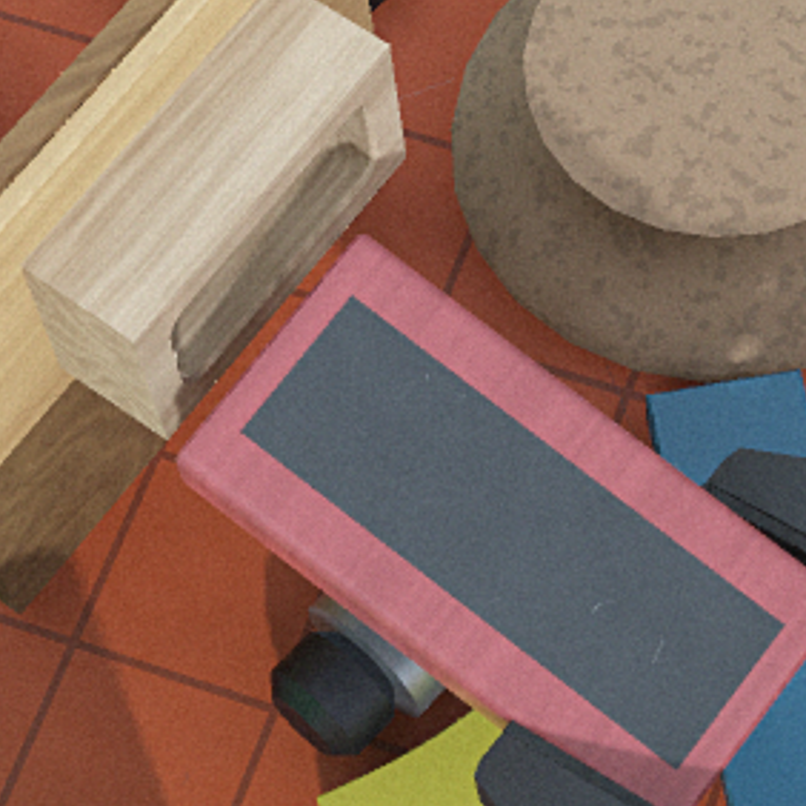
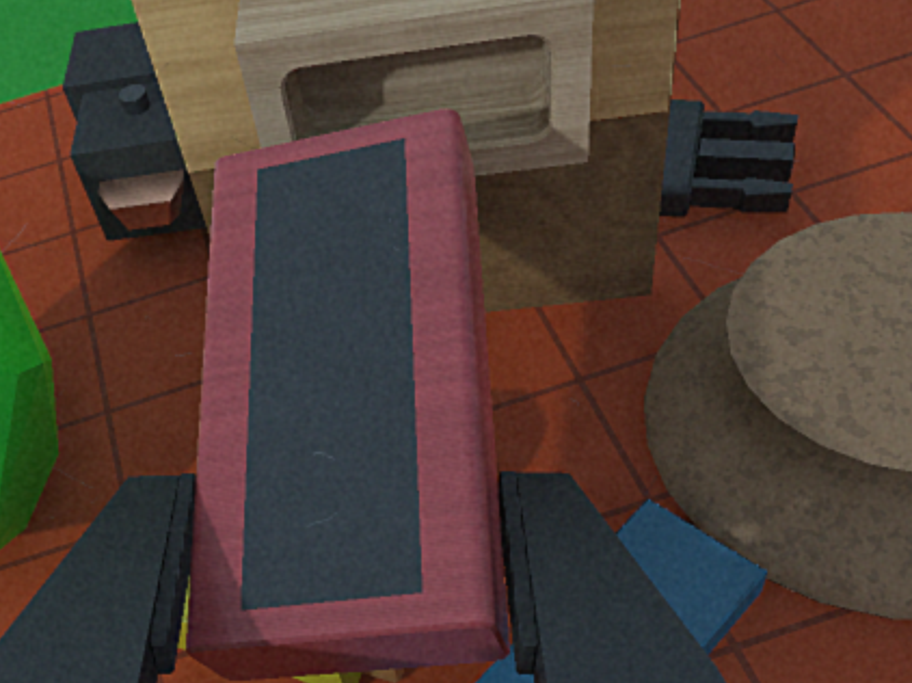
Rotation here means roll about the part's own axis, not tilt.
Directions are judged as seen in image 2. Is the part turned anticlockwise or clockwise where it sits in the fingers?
anticlockwise
